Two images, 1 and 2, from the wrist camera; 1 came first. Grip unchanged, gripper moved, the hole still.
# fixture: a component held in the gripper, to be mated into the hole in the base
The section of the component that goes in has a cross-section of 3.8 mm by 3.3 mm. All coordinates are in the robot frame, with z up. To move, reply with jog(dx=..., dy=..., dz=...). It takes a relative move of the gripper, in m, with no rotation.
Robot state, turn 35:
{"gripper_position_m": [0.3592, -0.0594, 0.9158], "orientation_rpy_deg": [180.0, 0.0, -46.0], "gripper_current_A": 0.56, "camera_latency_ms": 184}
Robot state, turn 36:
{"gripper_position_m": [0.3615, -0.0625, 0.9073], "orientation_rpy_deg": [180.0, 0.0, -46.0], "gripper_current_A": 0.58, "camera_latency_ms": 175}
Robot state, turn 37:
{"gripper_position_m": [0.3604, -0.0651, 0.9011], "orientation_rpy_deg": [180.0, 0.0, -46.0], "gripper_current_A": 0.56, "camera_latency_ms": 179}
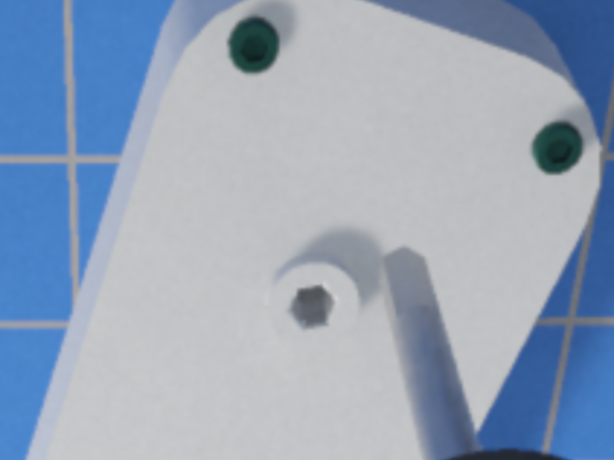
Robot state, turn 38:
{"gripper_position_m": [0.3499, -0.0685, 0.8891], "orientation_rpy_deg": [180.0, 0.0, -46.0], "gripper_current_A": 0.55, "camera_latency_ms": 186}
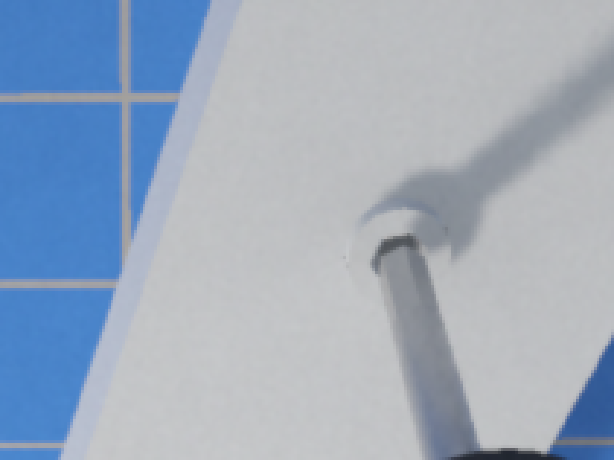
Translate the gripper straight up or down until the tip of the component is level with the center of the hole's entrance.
jog(dx=0.0000, dy=0.0000, dz=-0.0015)
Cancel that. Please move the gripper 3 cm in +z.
jog(dx=0.0000, dy=0.0000, dz=0.0300)
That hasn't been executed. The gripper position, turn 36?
[0.3615, -0.0625, 0.9073]
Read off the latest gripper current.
0.55 A
